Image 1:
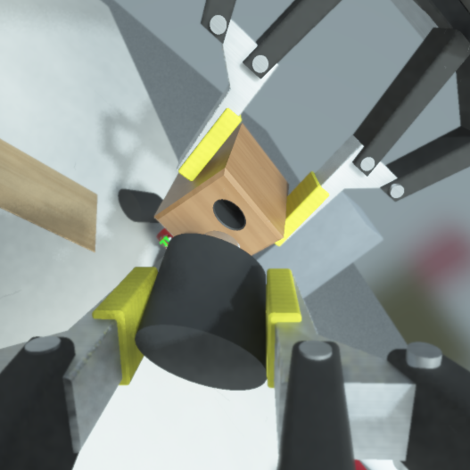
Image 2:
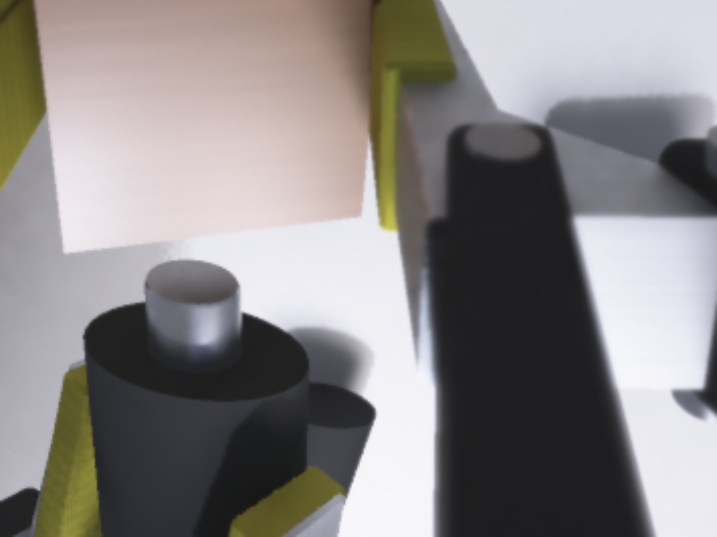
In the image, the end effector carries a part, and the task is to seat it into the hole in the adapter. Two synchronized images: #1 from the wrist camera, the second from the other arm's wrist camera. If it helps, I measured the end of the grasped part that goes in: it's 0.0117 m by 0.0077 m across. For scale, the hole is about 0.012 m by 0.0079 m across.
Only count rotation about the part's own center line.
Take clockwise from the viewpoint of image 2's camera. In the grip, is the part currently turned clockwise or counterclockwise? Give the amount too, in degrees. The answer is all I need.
Counterclockwise, 28 degrees
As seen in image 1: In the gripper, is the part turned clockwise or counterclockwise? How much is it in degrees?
Clockwise, 28 degrees
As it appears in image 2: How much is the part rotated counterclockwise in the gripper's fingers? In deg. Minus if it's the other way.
+28
